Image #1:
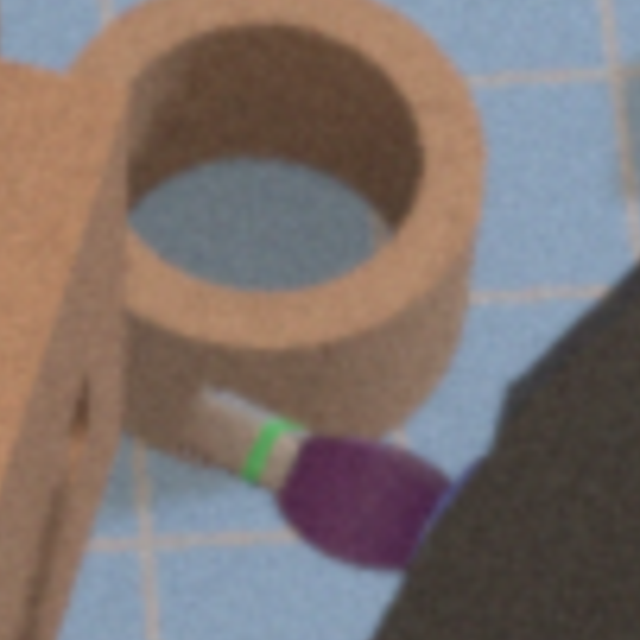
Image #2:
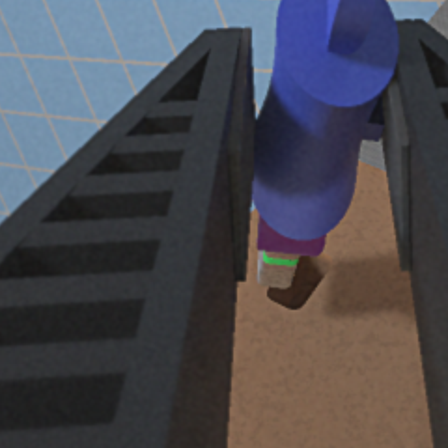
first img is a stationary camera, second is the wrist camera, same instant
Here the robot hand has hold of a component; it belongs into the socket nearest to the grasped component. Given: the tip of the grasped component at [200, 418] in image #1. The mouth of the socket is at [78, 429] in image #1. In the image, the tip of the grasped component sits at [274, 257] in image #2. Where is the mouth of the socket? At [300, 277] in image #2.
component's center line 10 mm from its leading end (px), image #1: [353, 494]
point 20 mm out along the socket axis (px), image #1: [408, 509]
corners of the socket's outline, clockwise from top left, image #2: [302, 243], [337, 258], [298, 313], [262, 296]
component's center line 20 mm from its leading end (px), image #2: [308, 136]
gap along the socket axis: 7 mm
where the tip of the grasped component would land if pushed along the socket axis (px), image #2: [277, 303]
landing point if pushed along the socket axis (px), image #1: [80, 389]
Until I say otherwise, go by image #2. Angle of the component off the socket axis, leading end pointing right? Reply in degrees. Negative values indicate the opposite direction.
-12
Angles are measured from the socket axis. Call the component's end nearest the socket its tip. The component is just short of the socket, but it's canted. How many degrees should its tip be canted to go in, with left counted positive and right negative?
-12°
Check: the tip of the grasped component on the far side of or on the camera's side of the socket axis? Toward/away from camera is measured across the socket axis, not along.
camera's side
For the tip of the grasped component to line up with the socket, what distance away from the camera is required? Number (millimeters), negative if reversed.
3
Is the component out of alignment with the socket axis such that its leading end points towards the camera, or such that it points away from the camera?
away
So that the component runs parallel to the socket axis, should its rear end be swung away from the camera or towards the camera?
away
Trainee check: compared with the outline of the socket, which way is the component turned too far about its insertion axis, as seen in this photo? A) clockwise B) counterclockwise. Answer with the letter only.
B
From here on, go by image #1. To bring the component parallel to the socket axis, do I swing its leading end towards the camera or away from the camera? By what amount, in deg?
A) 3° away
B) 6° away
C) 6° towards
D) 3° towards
C
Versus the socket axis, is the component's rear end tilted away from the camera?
no
